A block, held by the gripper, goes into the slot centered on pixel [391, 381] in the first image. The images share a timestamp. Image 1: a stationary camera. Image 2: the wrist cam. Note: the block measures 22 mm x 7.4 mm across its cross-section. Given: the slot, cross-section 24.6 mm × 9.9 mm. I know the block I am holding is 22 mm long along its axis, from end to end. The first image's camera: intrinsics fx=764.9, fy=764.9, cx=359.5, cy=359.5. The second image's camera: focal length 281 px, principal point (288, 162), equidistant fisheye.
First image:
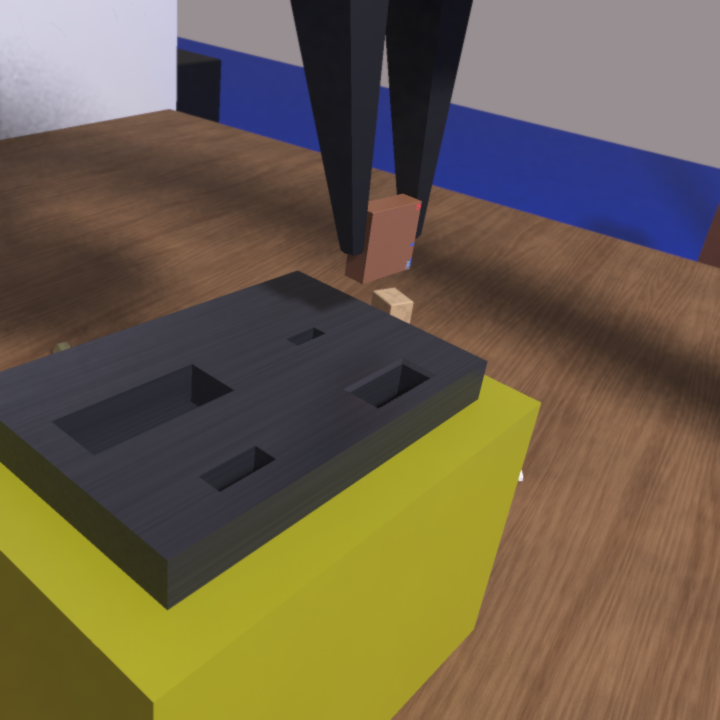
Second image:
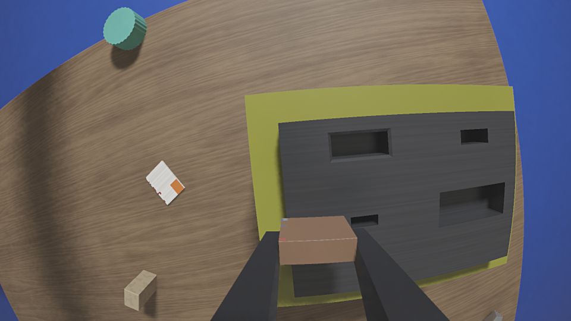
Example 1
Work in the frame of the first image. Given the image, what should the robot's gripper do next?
Twist the block 3 deg counterclockwise, as seen from its back end. Move the block 9 mm right and 34 mm towards the camera. Then push it straight in.
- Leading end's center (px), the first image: (377, 272)
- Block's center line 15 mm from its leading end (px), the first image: (385, 225)
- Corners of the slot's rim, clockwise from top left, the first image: (349, 389), (403, 360), (430, 374), (378, 405)
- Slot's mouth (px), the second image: (361, 145)
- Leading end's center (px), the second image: (312, 226)
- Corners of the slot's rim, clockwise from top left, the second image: (330, 135), (388, 131), (389, 154), (332, 159)
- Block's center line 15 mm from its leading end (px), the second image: (316, 242)
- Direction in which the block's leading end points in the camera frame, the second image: [0.01, -0.10, 0.99]
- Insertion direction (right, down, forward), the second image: [0.01, -0.11, 0.99]
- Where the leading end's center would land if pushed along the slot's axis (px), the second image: (309, 213)
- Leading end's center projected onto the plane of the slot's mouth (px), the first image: (370, 322)
